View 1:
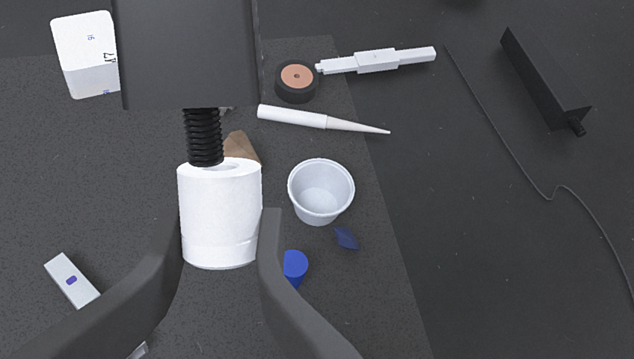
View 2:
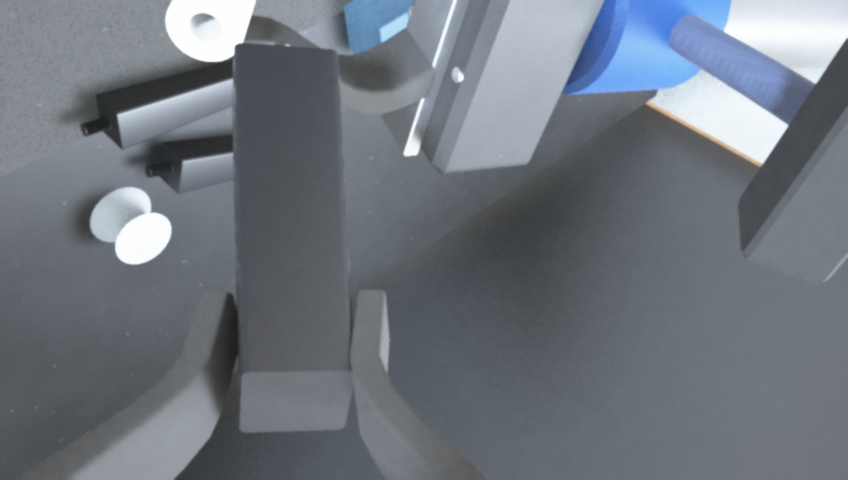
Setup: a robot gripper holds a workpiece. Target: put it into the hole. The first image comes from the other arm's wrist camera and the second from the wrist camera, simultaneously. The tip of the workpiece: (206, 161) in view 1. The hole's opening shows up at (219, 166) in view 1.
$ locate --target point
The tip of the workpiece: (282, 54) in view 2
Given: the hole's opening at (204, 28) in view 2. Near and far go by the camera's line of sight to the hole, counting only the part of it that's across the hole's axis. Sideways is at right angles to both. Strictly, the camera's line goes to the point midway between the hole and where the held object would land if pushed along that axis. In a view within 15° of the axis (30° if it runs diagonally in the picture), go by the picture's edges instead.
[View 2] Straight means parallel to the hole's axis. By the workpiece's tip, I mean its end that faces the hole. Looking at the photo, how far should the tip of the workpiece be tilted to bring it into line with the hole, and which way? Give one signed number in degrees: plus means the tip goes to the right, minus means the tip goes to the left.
9°
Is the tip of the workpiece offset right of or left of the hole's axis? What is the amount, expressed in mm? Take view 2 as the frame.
21.4 mm right
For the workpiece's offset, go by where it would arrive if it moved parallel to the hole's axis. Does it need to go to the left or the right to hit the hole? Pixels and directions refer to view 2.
left
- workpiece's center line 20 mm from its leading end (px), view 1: (197, 68)
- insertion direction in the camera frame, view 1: [0.01, 0.97, 0.25]
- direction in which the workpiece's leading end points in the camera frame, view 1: [0.02, 0.92, 0.39]
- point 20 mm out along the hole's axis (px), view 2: (189, 69)
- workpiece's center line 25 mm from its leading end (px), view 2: (284, 111)
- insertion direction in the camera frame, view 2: [0.00, -0.70, 0.71]
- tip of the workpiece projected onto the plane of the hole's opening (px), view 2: (285, 42)
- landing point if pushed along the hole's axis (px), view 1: (208, 189)
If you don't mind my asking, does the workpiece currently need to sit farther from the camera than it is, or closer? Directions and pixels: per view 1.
farther
